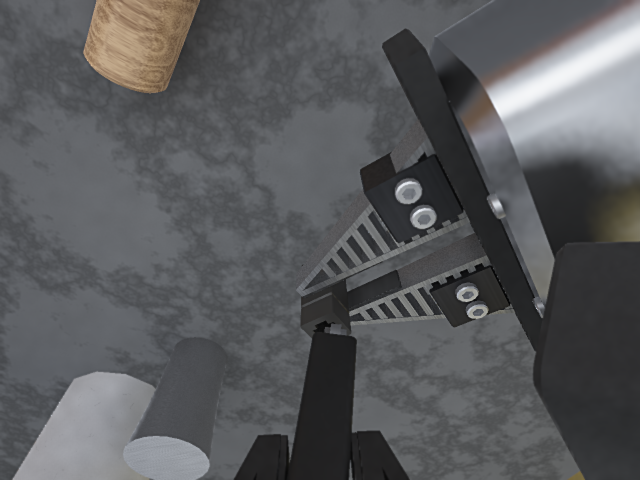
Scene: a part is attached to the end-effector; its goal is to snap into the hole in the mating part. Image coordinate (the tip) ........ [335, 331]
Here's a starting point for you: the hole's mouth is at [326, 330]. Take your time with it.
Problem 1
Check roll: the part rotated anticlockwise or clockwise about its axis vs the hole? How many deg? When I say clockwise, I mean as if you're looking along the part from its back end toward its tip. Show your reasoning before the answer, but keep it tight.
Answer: Across its tip, its midline runs from [324, 330] to [346, 333]
Matched to the hole, that would run from [326, 335] to [344, 328]
So it's rolled about 35° clockwise
Final answer: 35° clockwise
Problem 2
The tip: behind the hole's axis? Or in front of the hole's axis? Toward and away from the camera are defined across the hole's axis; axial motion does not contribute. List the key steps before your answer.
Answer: Tip at [335, 331], hole at [326, 330]
Gap along the axis ≈ 2.5 mm
Pushed straight in, it lands at [335, 323]
Its miss has a component of 5.6 px toward the viewer
Scale that way ≈ 2.58 px/mm
Offset = 5.6 / 2.58 = 2.2 mm
Final answer: In front
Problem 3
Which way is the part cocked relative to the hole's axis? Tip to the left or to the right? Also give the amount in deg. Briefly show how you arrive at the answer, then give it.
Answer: Tip at [335, 331]
30 mm back along its center line: [322, 444]
If it were straight, that would be at [344, 454]
The difference has a component of 21.3 px to the left
At about 5.24 px/mm, that's 21.3 / 5.24 = 4.1 mm
Its back end leans asin(4.1 / 30) = 8° that way, so its tip points to the right
Final answer: 8° right
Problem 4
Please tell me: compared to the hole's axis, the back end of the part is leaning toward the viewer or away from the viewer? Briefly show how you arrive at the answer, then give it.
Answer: If it were straight, the part would be seen about 51° from end-on
It's seen about 45° from end-on
Its back end leans 51 - 45 = 6° toward the viewer, so its tip points away from the viewer
Final answer: Toward
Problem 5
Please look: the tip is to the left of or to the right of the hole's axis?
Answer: Right
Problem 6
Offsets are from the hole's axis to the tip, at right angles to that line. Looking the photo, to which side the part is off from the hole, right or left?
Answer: Right
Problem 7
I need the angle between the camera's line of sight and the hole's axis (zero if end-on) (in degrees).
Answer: 50
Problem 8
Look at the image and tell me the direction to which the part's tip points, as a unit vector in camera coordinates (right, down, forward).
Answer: [0.11, -0.53, 0.84]
